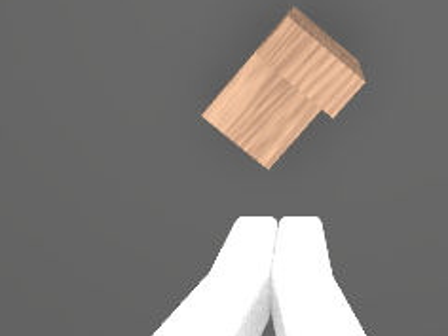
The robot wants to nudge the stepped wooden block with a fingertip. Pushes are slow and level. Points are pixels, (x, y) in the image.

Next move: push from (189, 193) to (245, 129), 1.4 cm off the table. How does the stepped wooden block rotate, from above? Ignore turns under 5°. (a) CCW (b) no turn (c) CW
b
